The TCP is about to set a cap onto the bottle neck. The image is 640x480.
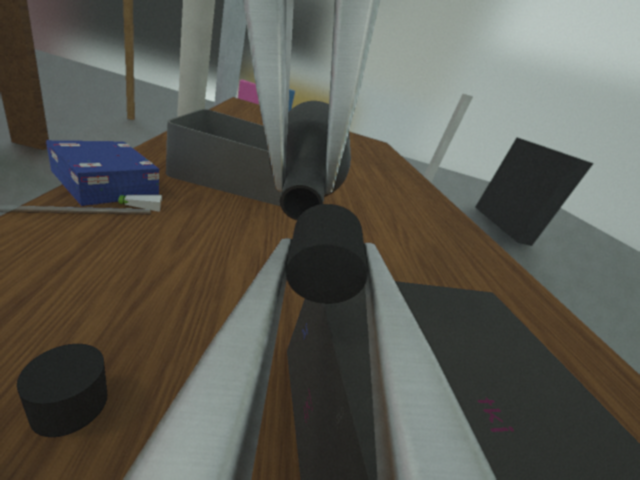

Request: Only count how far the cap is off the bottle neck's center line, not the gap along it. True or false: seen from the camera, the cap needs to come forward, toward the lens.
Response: False
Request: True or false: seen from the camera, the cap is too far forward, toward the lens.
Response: True
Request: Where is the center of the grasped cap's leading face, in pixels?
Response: (328, 233)
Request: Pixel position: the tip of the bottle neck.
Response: (301, 203)
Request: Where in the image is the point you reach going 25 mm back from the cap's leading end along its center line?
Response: (326, 273)
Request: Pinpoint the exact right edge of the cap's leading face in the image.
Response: (361, 237)
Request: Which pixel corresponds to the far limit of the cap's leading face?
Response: (323, 258)
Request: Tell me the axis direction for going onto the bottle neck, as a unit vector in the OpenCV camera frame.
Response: [0.06, -0.62, 0.78]
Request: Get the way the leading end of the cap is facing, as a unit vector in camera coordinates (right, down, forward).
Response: [0.05, -0.60, 0.80]
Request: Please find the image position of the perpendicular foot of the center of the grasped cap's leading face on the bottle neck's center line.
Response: (294, 236)
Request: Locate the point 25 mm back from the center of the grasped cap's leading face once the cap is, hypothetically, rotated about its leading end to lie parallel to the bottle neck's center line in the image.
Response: (325, 274)
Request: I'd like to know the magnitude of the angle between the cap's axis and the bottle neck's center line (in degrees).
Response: 1°
